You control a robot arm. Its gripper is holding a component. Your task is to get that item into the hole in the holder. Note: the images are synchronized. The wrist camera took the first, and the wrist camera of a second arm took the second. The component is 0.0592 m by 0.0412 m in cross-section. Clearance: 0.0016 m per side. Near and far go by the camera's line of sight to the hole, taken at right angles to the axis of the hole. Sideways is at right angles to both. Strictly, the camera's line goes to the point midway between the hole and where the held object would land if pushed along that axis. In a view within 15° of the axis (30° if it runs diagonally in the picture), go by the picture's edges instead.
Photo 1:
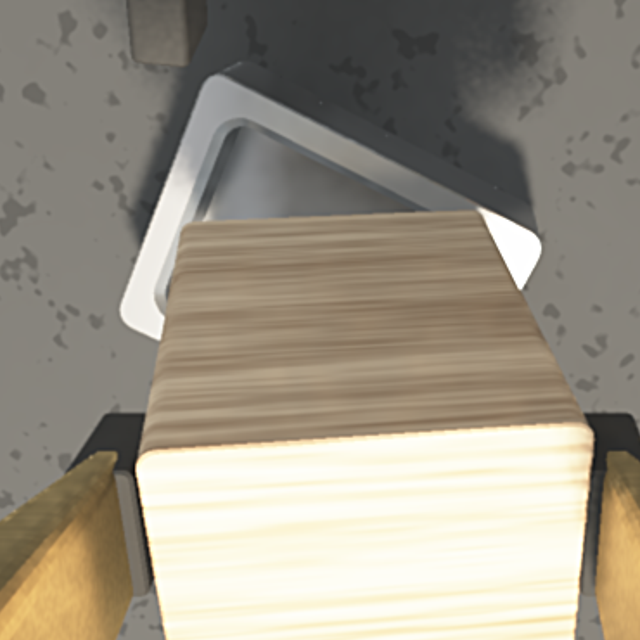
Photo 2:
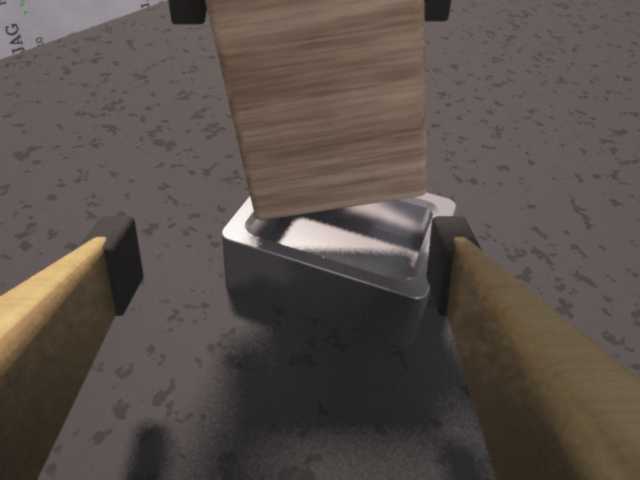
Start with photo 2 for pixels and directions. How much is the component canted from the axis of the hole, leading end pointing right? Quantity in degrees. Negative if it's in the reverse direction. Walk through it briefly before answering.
Leading end at (334, 178)
50 mm back along its center line: (318, 41)
If it were straight, that would be at (347, 46)
The difference has a component of 30.6 px left
At about 3.21 px/mm, that's 30.6 / 3.21 = 9.5 mm
Its back end leans asin(9.5 / 50) = 11° that way, so its leading end points right
Answer: 11
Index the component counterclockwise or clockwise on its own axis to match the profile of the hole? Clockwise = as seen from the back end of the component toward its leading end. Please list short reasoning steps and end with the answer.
Across its leading end, its midline runs from (256, 190) to (413, 166)
Matched to the hole, that would run from (263, 171) to (413, 185)
So it's rolled about 26° counterclockwise
Answer: Clockwise
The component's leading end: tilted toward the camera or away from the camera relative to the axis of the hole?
Toward
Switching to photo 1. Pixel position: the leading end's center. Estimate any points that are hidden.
(339, 312)
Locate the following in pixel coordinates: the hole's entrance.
(325, 281)
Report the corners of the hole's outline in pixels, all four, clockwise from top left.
(229, 120), (500, 255), (410, 424), (156, 306)
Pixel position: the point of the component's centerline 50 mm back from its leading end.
(357, 440)
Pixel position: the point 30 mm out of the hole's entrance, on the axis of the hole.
(305, 326)
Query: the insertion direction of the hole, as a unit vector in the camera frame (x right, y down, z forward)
[0.04, -0.44, 0.90]
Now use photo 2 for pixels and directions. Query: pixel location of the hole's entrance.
(344, 217)
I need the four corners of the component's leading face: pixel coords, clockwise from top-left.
(256, 163), (402, 141), (426, 195), (256, 221)
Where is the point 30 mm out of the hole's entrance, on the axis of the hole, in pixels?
(352, 151)
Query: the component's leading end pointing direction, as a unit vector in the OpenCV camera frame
[0.12, 0.80, 0.59]
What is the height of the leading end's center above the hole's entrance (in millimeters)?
17.6 mm
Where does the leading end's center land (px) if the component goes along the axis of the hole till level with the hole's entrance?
(331, 215)
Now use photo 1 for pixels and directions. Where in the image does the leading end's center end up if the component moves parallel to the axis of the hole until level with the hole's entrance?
(348, 287)
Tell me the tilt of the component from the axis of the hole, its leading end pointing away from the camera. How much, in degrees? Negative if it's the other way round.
-2
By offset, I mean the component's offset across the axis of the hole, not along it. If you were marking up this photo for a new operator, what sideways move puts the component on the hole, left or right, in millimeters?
Left, 5.1 mm
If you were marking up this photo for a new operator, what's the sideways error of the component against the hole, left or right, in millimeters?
Right, 5.1 mm
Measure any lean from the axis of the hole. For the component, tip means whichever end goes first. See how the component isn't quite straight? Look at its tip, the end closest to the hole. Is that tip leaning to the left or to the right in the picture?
Left
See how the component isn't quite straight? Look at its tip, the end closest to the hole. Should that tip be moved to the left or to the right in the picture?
Right
